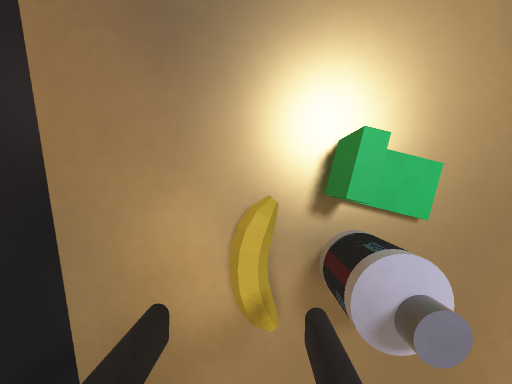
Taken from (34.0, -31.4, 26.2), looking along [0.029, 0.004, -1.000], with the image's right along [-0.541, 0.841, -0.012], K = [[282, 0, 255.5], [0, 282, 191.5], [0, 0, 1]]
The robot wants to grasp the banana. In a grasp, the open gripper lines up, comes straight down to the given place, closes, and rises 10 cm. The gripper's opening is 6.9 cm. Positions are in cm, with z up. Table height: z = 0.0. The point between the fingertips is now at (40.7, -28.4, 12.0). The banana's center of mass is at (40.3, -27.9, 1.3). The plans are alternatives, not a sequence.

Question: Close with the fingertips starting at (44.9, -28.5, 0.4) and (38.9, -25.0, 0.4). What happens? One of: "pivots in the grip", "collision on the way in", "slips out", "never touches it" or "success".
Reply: success

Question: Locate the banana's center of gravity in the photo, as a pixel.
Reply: (254, 266)

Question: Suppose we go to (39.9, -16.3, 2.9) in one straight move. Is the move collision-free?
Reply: No

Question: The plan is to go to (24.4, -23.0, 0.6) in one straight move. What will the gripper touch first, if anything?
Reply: The bottle
